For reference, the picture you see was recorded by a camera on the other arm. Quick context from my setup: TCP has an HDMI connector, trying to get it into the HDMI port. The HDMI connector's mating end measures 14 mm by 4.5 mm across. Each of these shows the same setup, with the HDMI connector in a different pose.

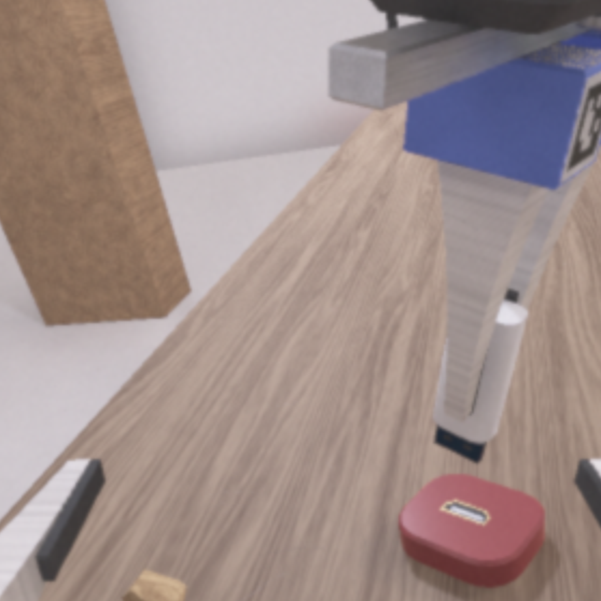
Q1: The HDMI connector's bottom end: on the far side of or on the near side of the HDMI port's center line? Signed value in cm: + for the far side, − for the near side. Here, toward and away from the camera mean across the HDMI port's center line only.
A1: -0.9

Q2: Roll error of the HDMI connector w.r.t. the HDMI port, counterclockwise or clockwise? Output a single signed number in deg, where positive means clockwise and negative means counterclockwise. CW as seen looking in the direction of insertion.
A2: -1.3

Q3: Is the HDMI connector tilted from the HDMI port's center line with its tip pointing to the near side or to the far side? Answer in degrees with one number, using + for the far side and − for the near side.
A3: 6.3

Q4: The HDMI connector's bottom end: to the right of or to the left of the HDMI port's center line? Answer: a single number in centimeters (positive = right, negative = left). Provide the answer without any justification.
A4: -0.1
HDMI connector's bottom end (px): x=459, y=449
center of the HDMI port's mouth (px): x=466, y=511
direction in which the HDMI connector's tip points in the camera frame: [-0.02, 0.74, 0.68]

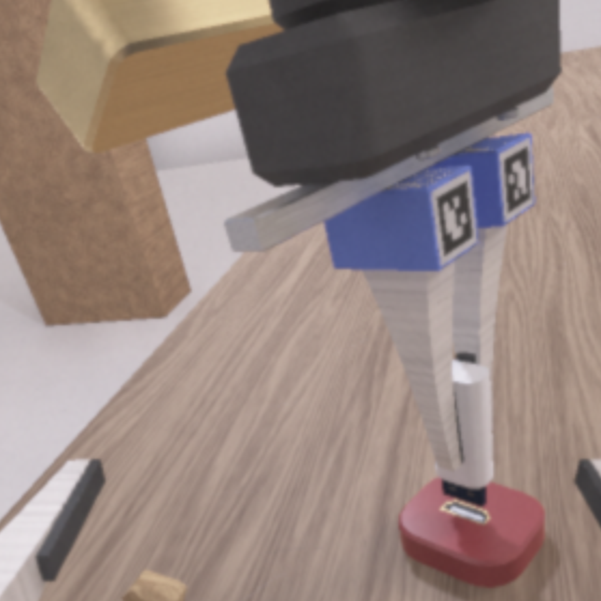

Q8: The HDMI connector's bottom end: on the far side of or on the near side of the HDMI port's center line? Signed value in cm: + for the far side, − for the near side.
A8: 0.0

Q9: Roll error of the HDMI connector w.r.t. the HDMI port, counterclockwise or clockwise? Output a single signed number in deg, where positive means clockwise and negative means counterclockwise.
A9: 0.0

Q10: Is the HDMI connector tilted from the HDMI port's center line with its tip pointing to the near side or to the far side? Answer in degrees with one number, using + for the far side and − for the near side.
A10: -0.3

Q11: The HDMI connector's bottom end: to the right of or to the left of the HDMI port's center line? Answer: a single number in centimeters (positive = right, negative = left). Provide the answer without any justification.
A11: 0.0
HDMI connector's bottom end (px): x=465, y=497
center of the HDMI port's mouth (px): x=466, y=511
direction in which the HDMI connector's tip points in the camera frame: [0.18, 0.81, 0.56]

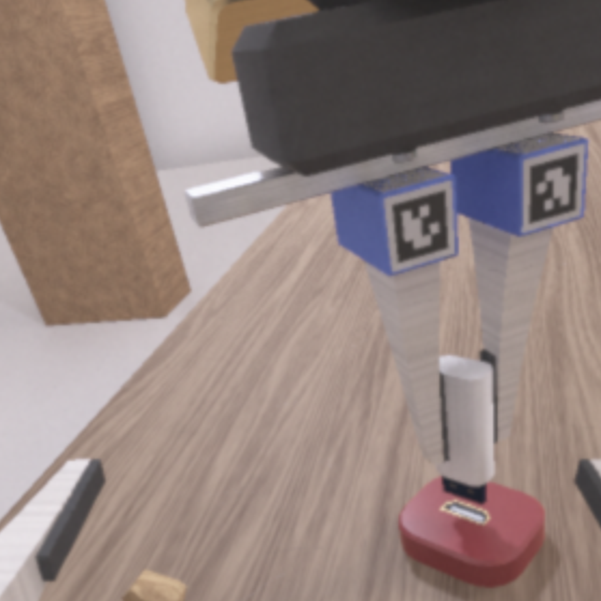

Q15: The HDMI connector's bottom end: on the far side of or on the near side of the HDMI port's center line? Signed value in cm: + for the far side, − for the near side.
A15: 0.0

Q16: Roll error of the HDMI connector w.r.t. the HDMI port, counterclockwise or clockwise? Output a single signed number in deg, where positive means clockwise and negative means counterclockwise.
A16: 0.0

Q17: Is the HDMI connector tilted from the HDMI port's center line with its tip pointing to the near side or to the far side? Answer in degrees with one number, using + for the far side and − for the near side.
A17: -0.1

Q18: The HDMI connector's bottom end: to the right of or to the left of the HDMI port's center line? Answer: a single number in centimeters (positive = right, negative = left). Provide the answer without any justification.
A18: 0.0
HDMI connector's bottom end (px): x=466, y=495
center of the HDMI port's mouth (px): x=466, y=511
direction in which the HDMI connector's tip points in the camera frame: [0.16, 0.81, 0.56]

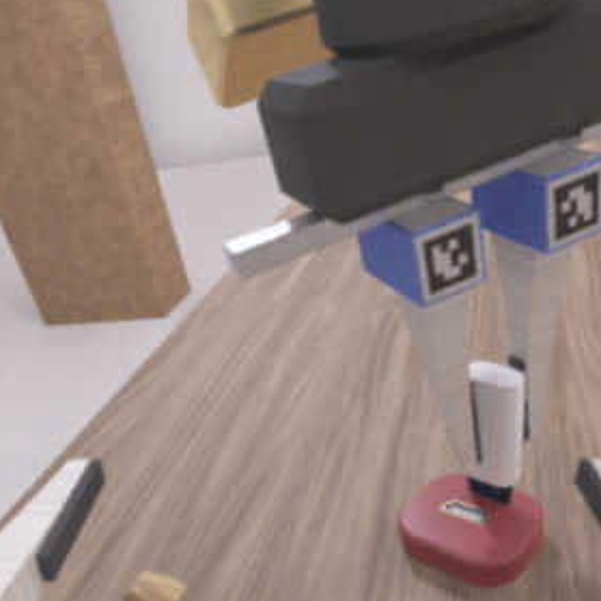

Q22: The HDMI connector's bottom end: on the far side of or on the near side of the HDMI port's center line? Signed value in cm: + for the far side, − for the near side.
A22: 0.7

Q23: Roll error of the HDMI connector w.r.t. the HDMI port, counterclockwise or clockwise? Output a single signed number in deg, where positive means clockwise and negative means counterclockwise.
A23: 0.5

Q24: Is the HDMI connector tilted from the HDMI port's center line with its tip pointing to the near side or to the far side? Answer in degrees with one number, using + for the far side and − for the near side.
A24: 1.3

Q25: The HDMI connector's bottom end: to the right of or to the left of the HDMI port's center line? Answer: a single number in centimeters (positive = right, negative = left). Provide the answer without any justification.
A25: 0.8
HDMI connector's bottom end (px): x=490, y=494
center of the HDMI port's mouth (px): x=466, y=511
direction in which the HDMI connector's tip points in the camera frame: [0.14, 0.80, 0.59]

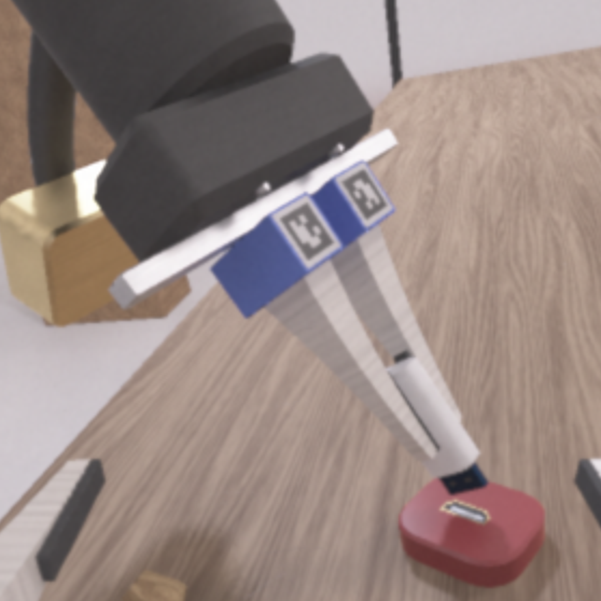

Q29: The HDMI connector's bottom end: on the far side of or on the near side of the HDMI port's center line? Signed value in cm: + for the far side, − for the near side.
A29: 0.2

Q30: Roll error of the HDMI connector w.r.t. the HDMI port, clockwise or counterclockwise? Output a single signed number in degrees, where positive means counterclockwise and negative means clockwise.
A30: 5.6

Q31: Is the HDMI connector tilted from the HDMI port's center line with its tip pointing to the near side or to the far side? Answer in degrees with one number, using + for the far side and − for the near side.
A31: -13.1

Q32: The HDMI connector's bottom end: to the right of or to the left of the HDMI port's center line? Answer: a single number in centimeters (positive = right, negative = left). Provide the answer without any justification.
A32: 0.2
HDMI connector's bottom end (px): x=470, y=487
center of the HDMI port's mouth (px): x=466, y=511
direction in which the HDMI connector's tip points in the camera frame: [0.58, 0.79, 0.22]

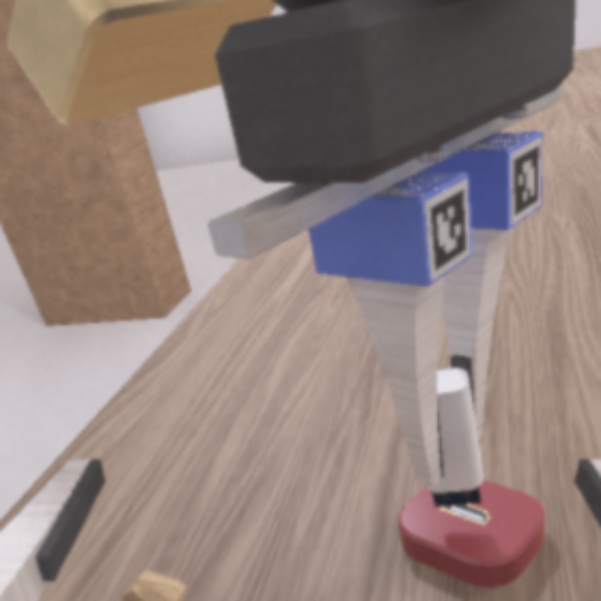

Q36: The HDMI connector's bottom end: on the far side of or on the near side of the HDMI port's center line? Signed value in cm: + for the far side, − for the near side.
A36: -0.4

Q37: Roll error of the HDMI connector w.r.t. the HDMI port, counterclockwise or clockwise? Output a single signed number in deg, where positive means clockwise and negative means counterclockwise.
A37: -29.9

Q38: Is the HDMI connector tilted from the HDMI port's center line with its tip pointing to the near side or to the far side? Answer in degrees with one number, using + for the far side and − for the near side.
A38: 5.4

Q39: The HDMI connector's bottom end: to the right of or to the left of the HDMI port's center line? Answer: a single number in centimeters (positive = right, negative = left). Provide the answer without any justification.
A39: -0.2
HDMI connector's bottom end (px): x=458, y=500
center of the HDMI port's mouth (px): x=466, y=511
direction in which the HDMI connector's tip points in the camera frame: [0.26, 0.74, 0.62]

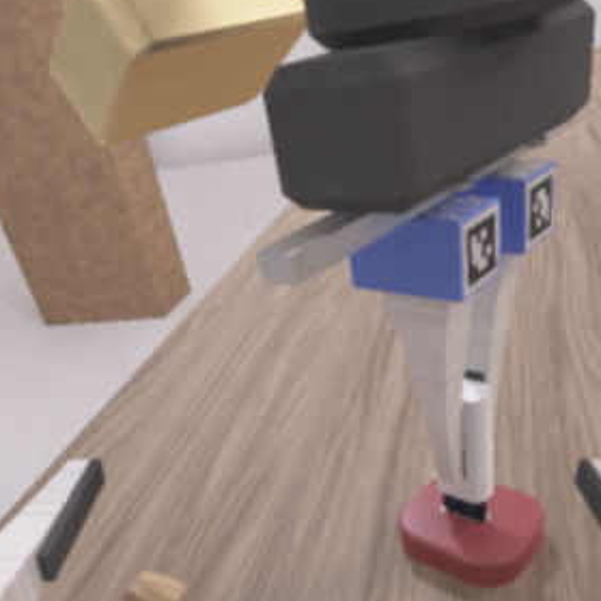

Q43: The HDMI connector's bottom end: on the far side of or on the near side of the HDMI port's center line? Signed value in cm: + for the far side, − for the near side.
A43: 0.0

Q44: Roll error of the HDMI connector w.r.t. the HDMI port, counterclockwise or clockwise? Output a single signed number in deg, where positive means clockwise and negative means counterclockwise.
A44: 0.0

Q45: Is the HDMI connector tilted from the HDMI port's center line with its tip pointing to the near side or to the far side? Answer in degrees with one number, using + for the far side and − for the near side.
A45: 0.0

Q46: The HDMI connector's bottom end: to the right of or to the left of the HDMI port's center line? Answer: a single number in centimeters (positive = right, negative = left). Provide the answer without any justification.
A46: 0.0
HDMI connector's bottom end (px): x=466, y=510
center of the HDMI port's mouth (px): x=466, y=511
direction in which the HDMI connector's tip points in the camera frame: [0.17, 0.81, 0.56]
